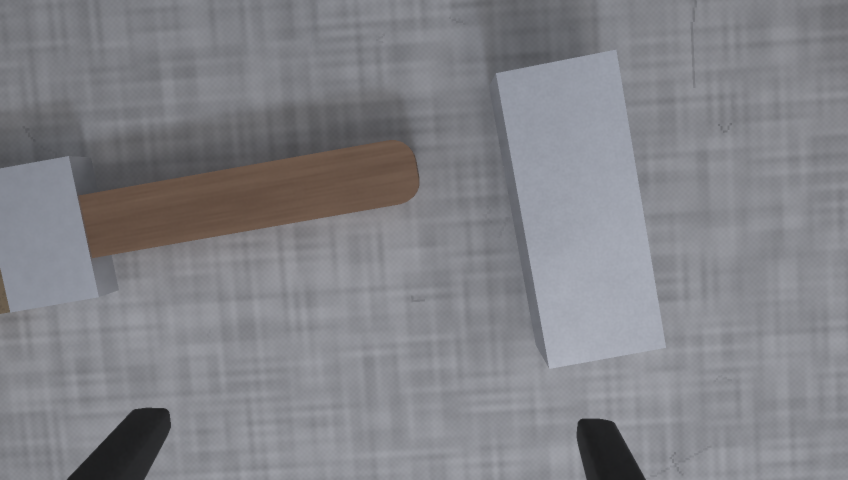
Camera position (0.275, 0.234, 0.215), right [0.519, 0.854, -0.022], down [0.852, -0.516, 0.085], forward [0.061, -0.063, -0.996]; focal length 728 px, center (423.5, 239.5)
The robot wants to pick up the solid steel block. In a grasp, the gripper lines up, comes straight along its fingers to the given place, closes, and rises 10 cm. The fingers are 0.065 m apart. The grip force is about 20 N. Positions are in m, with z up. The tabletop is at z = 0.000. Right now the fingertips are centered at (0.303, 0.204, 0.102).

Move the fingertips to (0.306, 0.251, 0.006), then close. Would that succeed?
Yes.

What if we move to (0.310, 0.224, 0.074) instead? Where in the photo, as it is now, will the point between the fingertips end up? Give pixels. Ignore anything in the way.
(488, 356)

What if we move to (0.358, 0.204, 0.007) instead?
(499, 470)
